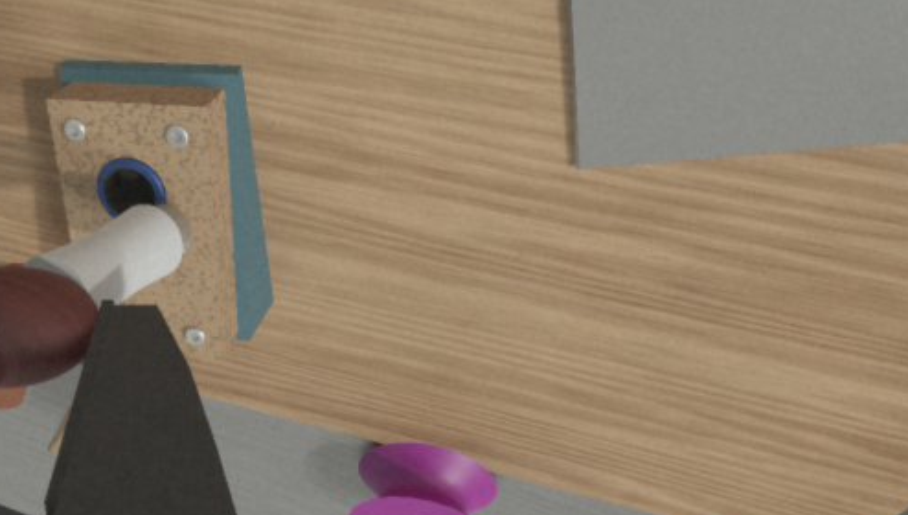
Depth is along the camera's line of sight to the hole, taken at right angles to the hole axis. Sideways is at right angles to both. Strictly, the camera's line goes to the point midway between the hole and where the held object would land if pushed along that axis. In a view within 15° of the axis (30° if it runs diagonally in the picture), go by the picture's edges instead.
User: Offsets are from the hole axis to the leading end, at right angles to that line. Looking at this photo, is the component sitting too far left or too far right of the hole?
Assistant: It's sitting too far right.
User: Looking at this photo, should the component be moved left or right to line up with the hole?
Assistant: It should be moved left.
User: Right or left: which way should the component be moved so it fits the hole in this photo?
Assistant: left
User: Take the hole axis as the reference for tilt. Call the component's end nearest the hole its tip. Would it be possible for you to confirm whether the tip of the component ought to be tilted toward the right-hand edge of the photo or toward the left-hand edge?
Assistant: It ought to be tilted toward the left-hand edge.
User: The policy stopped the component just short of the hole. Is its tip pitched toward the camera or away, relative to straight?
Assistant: Its tip is pitched away from the camera.
